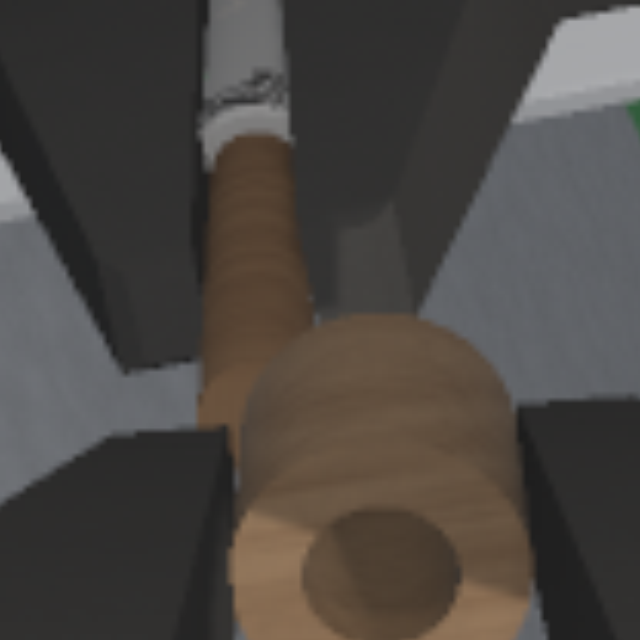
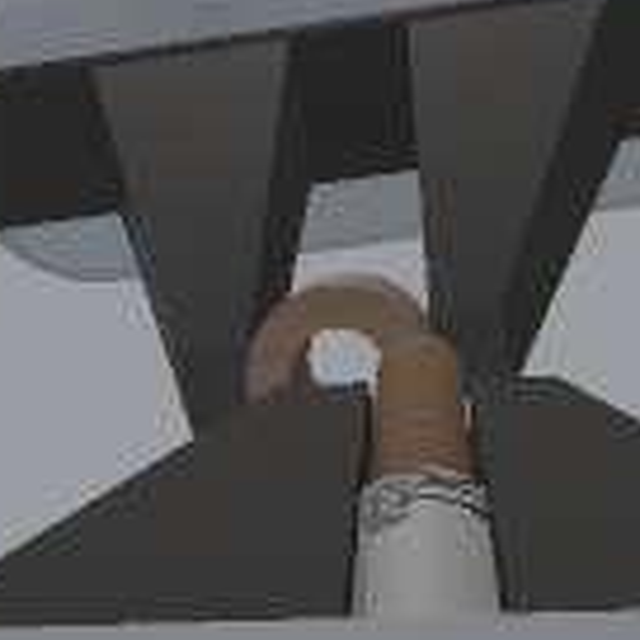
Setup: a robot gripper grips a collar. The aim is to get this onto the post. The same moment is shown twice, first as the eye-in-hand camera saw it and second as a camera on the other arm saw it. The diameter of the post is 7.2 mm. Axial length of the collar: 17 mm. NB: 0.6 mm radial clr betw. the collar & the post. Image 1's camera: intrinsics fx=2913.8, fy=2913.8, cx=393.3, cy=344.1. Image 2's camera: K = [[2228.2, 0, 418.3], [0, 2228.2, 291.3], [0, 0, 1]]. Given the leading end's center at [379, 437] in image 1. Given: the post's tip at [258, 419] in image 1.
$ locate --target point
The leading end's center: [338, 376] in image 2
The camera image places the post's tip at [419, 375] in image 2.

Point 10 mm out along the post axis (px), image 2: [418, 353]
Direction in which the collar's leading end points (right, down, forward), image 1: [-0.01, -0.41, 0.91]
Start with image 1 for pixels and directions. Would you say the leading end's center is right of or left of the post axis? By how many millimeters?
Right, 7.0 mm
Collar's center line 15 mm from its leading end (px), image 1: [381, 562]
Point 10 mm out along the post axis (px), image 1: [258, 480]
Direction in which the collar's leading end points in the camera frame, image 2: [-0.05, 0.07, -1.00]
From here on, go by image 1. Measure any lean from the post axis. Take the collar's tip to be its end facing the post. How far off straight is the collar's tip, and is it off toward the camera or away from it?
6°, toward the camera
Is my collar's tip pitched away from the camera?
No.
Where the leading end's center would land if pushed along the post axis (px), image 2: [336, 387]
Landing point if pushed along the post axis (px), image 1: [376, 410]
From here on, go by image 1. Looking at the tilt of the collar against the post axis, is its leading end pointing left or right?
Right
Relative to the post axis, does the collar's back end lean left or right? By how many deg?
Left, 2 degrees
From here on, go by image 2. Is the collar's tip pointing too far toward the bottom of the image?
No
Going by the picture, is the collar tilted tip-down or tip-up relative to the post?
tip-up
